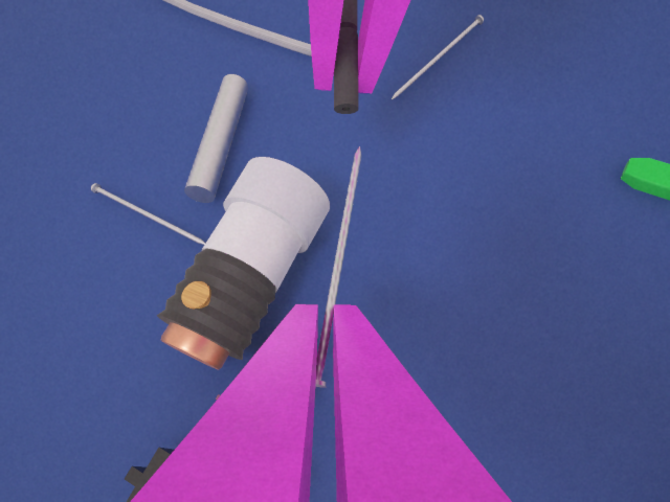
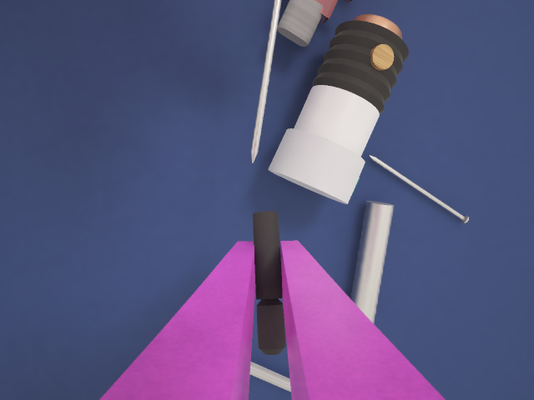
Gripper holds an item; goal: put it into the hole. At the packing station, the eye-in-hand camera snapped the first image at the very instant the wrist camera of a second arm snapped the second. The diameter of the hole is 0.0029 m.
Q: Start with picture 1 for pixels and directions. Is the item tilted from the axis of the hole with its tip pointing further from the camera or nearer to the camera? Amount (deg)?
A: further, 19.1 degrees
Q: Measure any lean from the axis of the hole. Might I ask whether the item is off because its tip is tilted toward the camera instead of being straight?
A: No
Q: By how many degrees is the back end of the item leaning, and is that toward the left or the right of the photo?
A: 9.1°, toward the left.
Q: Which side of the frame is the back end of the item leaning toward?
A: Left
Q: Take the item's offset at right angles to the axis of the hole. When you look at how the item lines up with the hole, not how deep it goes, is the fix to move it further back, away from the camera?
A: Yes
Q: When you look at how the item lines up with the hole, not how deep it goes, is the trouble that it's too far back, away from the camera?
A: No
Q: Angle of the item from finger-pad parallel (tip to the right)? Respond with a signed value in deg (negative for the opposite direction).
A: 9.4
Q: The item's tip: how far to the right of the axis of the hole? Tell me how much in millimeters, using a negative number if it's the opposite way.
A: 4.2
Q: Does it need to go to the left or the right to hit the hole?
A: left
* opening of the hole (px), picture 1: (346, 109)
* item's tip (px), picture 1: (359, 146)
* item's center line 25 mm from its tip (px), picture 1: (347, 214)
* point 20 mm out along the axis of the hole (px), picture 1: (346, 166)
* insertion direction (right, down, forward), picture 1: [-0.01, -0.99, 0.10]
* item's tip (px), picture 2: (252, 162)
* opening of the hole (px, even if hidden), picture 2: (265, 213)
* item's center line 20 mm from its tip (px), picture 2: (262, 99)
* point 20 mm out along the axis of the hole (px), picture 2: (262, 156)
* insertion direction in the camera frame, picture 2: [0.05, 0.97, -0.23]
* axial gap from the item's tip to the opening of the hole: 15.3 mm
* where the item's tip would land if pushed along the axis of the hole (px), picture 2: (254, 210)
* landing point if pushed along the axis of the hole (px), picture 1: (359, 100)
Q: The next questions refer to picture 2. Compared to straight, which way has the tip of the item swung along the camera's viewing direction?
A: Away from the camera
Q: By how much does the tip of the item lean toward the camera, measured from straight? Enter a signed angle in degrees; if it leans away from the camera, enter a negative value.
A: -17.7°
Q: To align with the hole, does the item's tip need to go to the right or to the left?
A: right
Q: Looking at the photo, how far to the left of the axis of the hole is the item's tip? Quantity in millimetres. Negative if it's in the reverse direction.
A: 3.3
